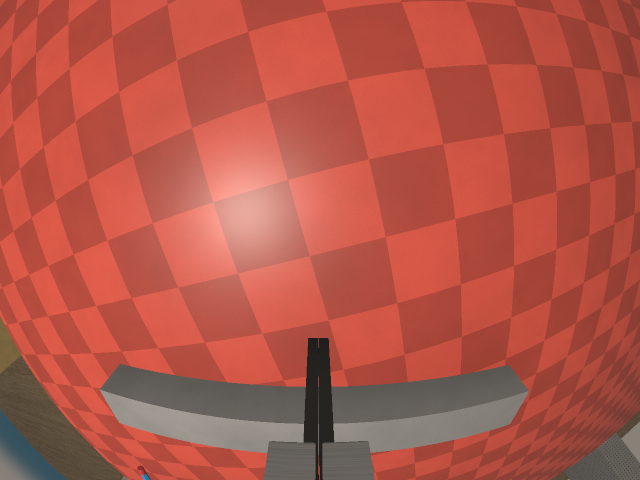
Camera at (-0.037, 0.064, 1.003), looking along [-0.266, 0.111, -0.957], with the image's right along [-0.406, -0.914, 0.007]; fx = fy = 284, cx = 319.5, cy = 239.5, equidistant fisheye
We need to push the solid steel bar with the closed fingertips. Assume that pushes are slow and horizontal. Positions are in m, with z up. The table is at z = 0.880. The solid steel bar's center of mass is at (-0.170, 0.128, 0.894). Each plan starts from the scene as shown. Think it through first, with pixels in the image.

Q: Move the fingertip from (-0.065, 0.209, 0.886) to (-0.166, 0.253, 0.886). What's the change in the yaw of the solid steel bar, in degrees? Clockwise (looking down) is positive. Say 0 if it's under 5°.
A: Center of mass: (311, 421)
Path: (116, 318) to (168, 431)
Looking along the push, its line passes 0.116 m right of the center of mass.
Pushing on the right turns it counterclockwise.
Answer: -23

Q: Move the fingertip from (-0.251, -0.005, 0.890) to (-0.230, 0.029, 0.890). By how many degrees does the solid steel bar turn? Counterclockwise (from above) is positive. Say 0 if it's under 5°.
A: Center of mass: (311, 421)
Path: (513, 404) to (474, 411)
Looking along the push, its line passes 0.001 m right of the center of mass.
That leaves almost no lever to turn it.
Answer: 0

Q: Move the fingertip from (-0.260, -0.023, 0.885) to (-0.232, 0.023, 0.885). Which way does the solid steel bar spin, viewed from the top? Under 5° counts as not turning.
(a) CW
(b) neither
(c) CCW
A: Center of mass: (311, 421)
Path: (528, 395) to (479, 404)
Looking along the push, its line passes 0.001 m right of the center of mass.
That leaves almost no lever to turn it.
Answer: b

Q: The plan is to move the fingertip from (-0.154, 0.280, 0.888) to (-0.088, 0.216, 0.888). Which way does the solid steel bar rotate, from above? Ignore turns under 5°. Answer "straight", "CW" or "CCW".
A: Center of mass: (311, 421)
Path: (137, 425) to (130, 351)
Looking along the push, its line passes 0.121 m left of the center of mass.
Pushing on the left turns it clockwise.
Answer: CW
